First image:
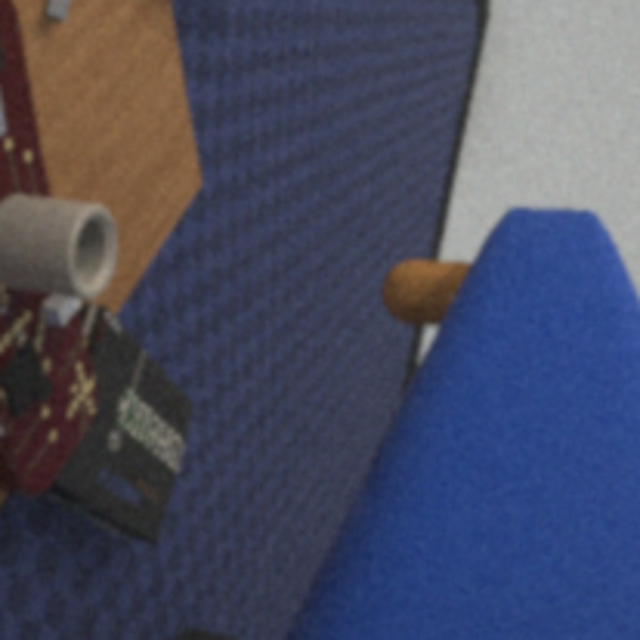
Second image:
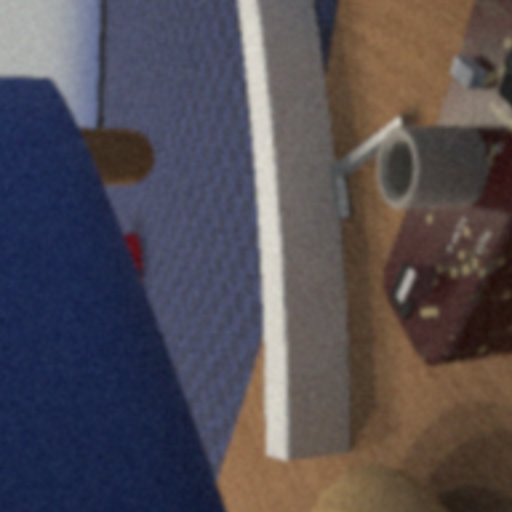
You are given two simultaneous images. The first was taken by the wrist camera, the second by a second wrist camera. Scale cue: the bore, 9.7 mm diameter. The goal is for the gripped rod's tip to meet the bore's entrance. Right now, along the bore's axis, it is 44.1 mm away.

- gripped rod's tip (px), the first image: x=382, y=291
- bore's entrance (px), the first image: x=95, y=252
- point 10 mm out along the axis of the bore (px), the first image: x=153, y=261
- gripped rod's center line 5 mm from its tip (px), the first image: x=419, y=292
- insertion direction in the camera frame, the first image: [-0.99, -0.10, 0.10]
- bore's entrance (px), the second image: x=396, y=167
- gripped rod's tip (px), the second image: x=154, y=157
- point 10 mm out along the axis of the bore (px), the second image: x=347, y=168
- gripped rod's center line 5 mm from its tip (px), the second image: x=122, y=156
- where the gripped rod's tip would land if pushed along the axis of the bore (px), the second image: x=394, y=157
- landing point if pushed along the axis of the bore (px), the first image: x=101, y=253
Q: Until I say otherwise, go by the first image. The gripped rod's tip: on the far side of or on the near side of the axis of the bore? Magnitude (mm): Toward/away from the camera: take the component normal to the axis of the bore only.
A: 1.9 mm to the far side
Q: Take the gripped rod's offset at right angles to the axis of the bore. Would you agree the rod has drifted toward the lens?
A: No
